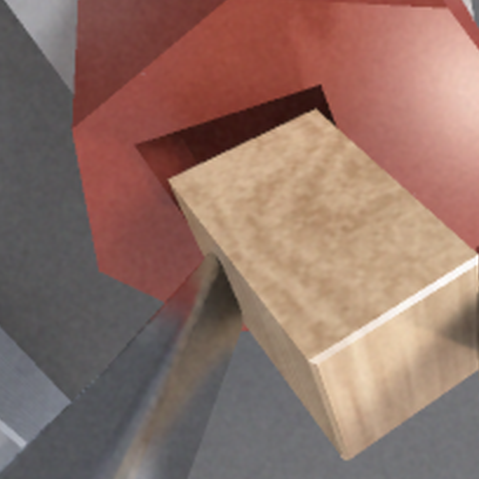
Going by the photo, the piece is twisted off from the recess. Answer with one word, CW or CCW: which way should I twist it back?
CCW
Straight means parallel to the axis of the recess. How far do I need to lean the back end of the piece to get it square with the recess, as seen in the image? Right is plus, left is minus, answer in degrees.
-21°
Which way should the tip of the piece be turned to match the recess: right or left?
Right
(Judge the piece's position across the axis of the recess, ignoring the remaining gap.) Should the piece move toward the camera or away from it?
away
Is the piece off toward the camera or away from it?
toward
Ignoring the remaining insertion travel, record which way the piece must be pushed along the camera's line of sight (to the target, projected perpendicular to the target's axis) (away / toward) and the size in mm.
Away, 1.9 mm
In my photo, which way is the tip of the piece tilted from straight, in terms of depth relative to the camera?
Away from the camera
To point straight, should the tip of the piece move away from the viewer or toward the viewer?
toward
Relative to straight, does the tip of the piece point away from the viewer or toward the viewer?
away
